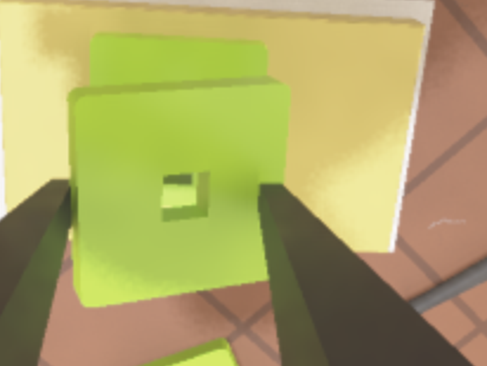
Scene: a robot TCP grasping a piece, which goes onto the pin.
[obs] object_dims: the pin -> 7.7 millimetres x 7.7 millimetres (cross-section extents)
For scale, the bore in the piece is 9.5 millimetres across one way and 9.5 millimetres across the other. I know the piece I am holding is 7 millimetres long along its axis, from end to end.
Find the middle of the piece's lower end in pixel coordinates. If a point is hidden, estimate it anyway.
[174, 184]
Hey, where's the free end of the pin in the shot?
[175, 167]
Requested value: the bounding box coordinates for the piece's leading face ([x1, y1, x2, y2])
[65, 74, 276, 293]
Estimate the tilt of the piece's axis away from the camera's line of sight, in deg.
29
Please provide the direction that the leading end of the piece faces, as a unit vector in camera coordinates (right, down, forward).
[-0.37, -0.39, 0.84]
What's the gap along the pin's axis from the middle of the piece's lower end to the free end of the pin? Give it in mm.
10.4 mm
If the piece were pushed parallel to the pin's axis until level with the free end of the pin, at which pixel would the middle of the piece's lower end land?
[175, 167]
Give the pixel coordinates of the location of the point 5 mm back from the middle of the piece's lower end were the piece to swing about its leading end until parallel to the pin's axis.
[174, 193]
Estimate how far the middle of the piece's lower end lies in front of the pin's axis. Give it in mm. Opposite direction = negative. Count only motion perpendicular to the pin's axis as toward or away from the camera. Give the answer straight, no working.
0.0
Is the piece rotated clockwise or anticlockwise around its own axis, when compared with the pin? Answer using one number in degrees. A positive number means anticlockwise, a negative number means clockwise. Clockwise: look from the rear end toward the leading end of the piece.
2
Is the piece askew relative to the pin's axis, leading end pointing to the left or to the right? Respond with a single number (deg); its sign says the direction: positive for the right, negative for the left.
-20
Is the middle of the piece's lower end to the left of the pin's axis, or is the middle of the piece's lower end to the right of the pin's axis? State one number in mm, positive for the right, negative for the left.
0.0
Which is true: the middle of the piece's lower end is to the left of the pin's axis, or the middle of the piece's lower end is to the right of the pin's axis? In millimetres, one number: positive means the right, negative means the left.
0.0
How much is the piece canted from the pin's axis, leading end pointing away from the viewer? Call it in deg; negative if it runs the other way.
0
